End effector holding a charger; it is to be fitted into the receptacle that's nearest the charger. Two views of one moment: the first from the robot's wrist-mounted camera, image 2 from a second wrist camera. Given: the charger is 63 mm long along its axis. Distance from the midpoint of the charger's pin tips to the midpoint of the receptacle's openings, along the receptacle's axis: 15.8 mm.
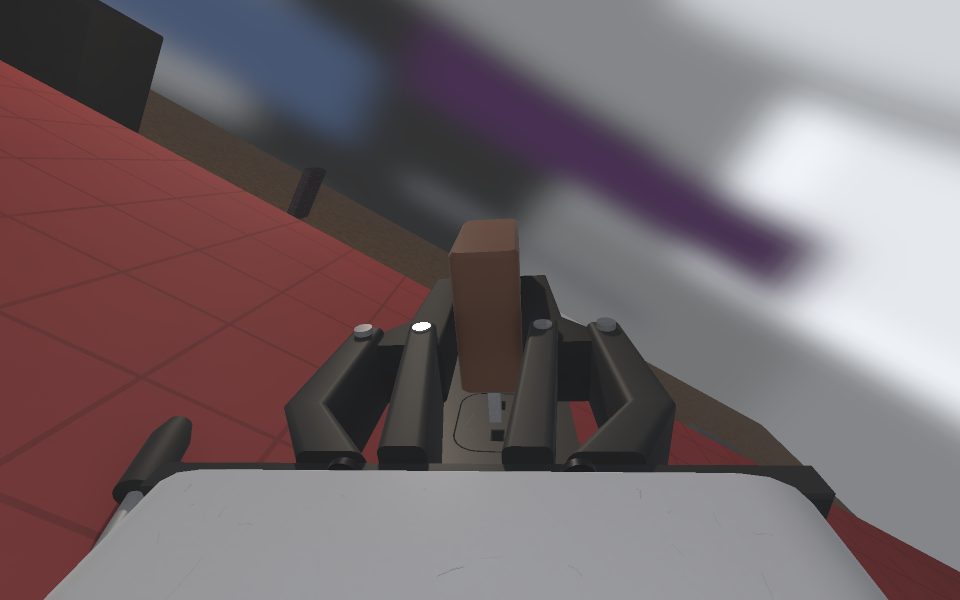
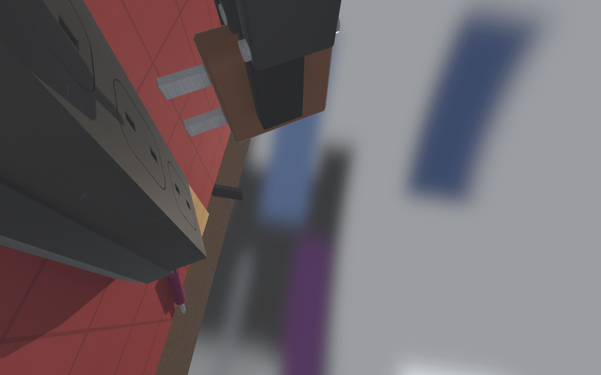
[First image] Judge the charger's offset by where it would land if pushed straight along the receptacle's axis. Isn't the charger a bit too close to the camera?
Yes
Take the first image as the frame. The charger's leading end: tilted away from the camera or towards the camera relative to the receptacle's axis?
Away
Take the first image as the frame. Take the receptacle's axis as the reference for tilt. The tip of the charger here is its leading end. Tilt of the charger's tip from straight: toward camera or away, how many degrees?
Away, 7°
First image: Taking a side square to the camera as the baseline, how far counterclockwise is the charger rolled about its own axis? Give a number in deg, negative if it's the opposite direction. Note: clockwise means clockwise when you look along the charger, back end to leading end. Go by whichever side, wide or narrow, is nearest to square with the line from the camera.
-4
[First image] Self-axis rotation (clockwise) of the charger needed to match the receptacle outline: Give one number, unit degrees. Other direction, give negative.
0
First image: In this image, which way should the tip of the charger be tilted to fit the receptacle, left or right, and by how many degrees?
Left, 3 degrees
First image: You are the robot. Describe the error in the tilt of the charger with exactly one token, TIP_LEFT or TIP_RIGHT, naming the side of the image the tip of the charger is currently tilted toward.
TIP_RIGHT
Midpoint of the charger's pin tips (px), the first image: (497, 398)
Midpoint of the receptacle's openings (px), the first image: (498, 419)
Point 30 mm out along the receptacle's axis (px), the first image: (498, 352)
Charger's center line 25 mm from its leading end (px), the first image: (493, 339)
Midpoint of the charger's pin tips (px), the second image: (174, 111)
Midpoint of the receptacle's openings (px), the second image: (143, 139)
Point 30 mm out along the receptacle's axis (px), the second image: (216, 122)
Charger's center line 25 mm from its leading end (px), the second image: (235, 90)
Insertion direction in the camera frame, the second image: [-0.92, 0.30, -0.26]
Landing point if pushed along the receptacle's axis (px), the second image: (130, 120)
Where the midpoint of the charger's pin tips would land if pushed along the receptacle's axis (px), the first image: (497, 434)
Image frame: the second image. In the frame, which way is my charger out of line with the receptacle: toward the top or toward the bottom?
top
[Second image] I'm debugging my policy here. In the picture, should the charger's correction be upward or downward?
Downward
